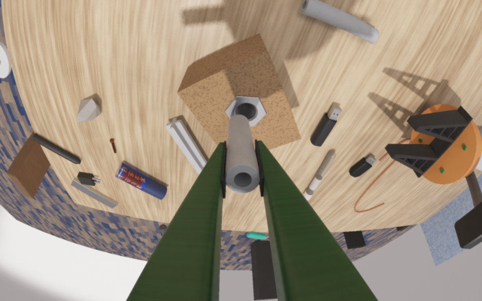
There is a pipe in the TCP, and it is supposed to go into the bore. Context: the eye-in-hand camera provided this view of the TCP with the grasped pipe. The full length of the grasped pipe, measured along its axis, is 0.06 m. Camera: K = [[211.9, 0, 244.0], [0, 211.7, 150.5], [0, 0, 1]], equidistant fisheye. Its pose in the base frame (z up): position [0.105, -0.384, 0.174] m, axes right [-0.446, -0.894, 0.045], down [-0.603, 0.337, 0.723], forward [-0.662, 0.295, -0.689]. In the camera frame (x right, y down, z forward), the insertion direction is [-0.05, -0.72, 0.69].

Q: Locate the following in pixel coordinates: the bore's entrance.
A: (245, 112)
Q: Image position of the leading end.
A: (238, 124)
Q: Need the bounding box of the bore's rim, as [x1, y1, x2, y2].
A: [235, 104, 256, 120]
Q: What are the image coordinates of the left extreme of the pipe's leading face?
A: (228, 125)
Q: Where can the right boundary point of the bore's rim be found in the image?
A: (256, 112)
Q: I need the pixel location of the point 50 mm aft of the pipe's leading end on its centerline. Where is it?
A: (241, 165)
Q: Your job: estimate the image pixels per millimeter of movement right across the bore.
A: 1.6
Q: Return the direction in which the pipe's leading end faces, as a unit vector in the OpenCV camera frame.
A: [-0.05, -0.44, 0.90]
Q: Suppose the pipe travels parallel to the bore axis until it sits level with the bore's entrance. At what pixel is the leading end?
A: (238, 118)
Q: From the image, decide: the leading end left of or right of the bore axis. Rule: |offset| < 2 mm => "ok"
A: Left
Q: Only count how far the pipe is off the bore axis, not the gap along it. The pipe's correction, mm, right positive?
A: 4.8 mm
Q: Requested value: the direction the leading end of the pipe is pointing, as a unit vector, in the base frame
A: [-0.31, 0.16, -0.94]
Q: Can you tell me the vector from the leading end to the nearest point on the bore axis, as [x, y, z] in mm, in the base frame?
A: [1.5, -5.9, 0.0]
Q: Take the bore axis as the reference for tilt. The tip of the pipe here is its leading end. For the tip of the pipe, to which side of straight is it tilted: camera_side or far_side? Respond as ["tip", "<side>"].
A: ["tip", "far_side"]
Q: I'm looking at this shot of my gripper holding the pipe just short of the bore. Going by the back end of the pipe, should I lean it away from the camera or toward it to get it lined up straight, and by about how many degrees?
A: Away from the camera, 20.1°
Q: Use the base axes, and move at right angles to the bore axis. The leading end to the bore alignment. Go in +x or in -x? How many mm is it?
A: +x, 1.5 mm
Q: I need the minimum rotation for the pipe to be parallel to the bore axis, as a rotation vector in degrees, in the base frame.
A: [-9, -18, 0]
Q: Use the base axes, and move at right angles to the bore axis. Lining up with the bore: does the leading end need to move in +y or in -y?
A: -y
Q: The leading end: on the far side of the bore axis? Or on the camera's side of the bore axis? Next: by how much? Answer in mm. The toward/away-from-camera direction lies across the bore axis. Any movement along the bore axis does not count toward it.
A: Far side, 3.8 mm
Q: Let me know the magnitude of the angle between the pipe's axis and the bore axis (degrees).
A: 20.1°
